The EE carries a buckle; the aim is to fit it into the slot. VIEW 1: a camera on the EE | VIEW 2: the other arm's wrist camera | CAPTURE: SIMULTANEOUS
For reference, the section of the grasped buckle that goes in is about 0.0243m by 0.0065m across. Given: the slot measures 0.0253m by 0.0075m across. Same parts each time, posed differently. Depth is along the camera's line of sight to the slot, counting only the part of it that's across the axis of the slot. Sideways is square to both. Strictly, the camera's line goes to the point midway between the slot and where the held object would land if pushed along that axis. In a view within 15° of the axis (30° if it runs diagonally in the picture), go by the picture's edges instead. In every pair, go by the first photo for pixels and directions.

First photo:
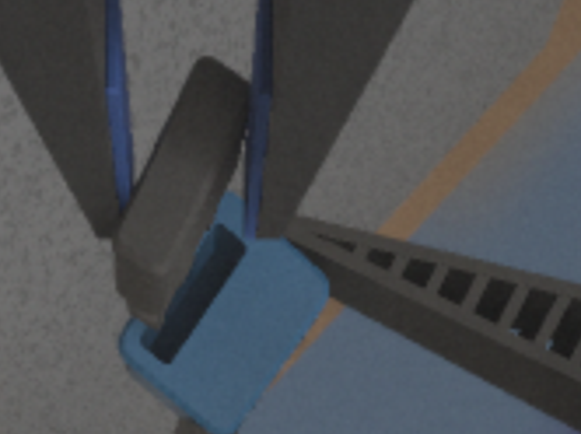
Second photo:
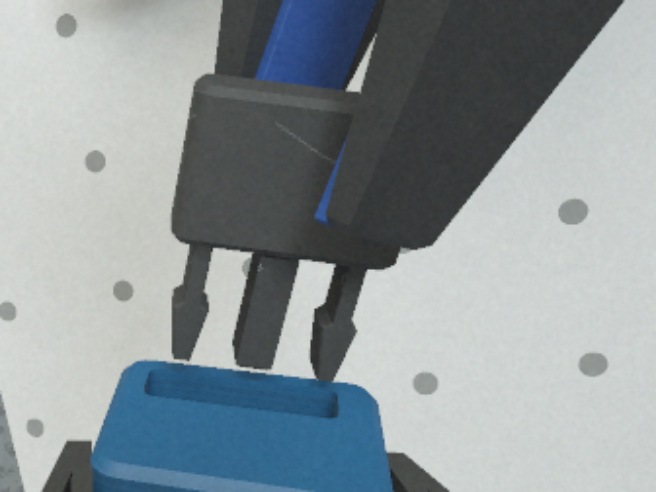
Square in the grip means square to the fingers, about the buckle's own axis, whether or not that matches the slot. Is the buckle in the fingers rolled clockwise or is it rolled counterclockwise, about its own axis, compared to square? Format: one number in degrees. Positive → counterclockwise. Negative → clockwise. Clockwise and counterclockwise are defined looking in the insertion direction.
-29
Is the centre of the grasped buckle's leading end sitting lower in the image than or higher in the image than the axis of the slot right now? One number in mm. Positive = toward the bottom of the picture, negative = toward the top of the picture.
-4
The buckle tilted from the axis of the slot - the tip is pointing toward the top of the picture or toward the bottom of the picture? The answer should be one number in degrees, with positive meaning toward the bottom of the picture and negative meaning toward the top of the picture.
+5

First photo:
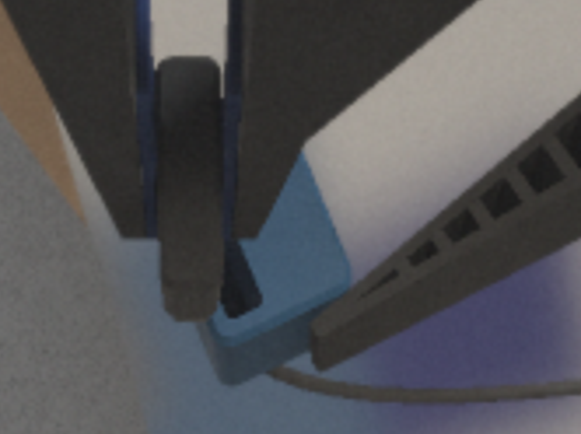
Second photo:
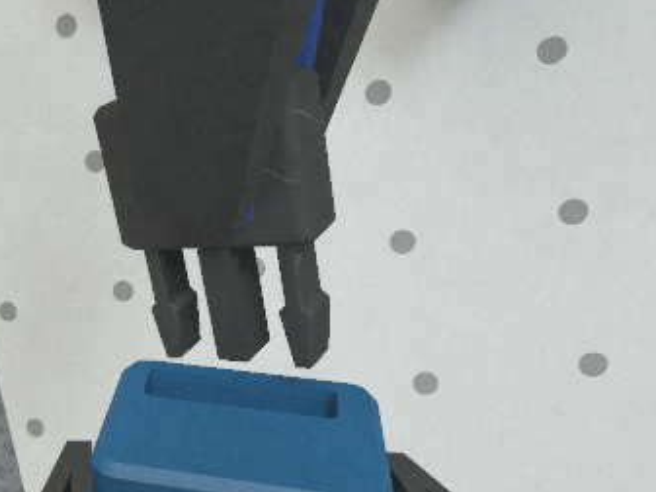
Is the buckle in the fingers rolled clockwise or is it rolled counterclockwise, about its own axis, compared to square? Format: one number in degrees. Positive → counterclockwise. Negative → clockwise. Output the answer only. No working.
+1
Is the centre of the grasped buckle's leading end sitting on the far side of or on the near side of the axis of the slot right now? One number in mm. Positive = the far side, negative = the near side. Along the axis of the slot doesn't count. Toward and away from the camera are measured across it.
-2
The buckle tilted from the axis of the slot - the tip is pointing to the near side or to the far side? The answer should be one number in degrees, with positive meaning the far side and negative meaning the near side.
+15

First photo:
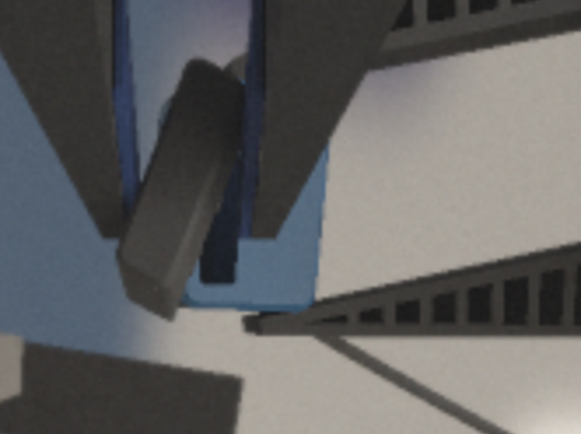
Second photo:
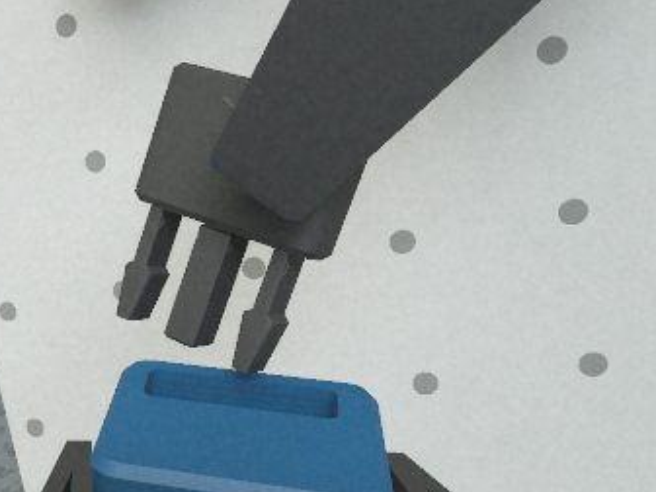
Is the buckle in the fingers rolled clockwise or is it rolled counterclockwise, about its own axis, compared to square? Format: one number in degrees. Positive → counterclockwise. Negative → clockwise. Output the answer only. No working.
-25
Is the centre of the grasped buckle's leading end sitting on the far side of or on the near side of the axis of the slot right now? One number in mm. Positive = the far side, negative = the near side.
-9
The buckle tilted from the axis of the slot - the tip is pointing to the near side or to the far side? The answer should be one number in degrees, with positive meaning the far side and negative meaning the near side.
+12

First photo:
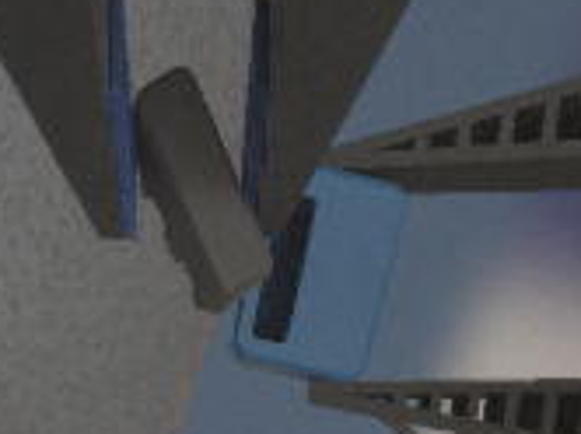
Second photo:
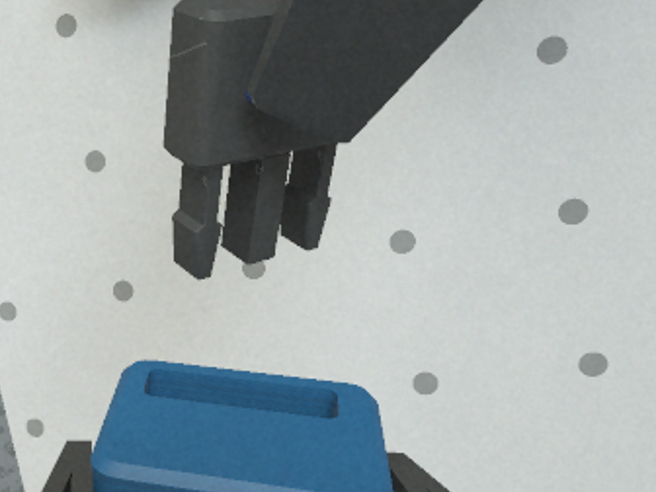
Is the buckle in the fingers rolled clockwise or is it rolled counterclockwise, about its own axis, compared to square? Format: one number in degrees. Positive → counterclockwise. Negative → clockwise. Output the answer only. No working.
+29
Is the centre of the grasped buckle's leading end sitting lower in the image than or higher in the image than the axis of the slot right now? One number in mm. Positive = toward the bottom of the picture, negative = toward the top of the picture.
-3
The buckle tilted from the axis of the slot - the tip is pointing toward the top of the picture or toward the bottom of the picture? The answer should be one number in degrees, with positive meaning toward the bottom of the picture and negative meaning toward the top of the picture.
0

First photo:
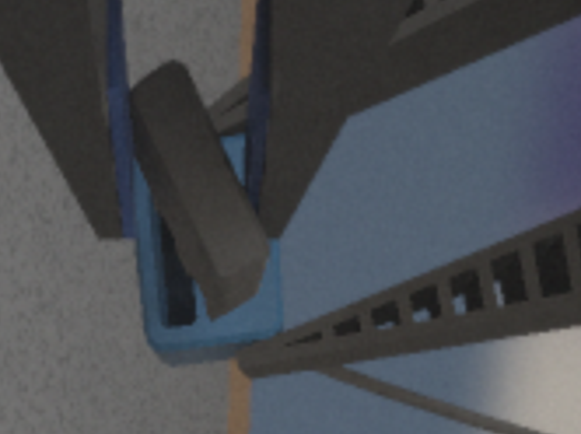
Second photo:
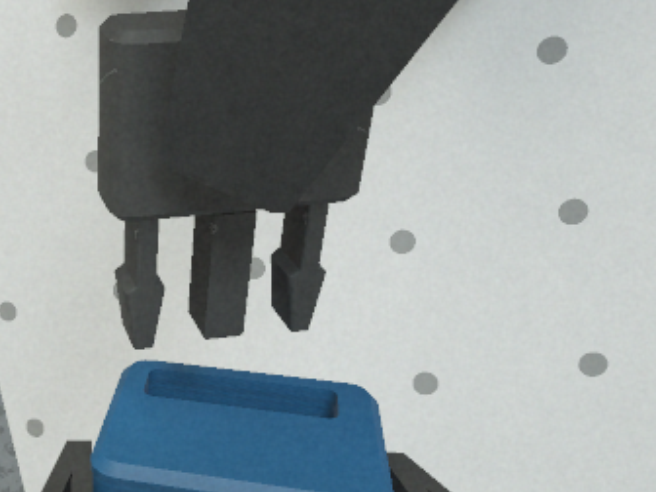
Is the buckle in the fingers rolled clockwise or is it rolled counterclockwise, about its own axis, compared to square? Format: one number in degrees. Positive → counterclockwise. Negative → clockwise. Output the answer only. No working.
+30
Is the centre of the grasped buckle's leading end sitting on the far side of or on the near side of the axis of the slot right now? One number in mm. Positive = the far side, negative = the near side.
-5

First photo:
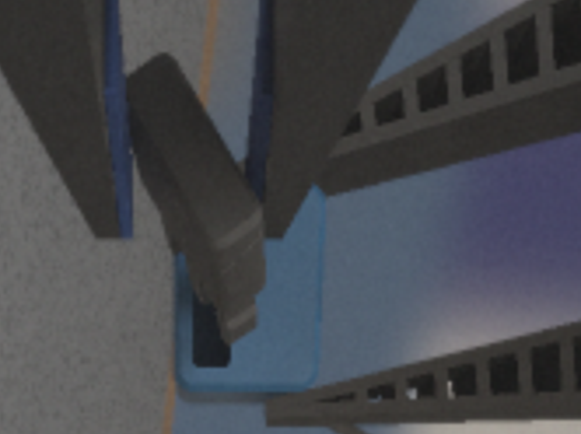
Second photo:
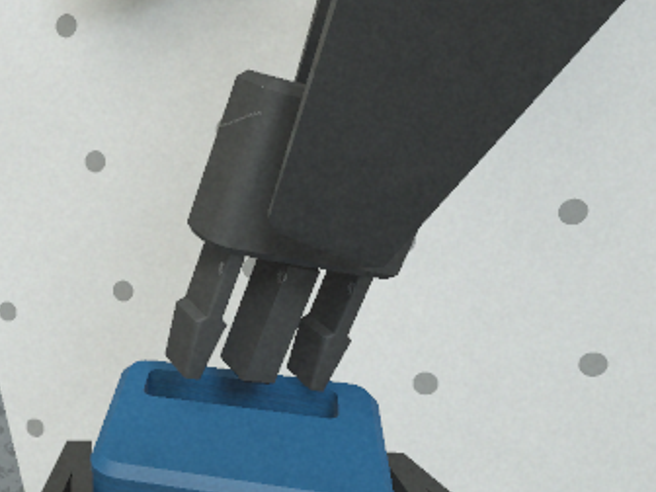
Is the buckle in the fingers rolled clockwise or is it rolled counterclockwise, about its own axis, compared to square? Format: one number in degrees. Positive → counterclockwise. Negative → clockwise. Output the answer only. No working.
+31
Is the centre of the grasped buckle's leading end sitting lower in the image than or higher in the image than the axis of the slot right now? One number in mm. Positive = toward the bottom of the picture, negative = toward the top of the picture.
0
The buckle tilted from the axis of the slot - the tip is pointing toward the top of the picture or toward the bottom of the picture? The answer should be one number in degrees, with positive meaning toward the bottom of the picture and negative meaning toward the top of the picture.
+14
